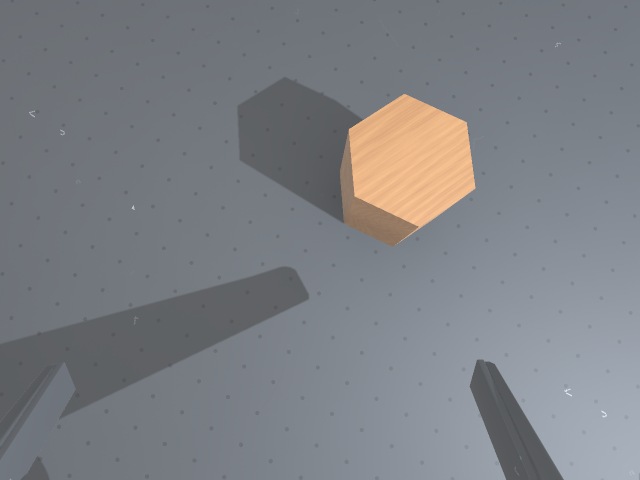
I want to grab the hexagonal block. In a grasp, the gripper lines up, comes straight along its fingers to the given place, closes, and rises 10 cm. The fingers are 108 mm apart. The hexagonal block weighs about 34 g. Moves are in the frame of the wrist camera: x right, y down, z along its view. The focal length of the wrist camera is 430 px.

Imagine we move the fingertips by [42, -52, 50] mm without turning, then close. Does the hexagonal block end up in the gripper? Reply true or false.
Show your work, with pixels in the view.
Open fingertips: [255, 199] and [534, 200]
Their height above the table: 14 mm
Way in: clear.
The fingers overlap it by 31 mm from their tips.
Width at the pads: 38 mm
Once gripped, the pads press on it head-on.
Weight: about 34 g
Center of mass: [397, 179]
The pads can hold that.
Answer: true
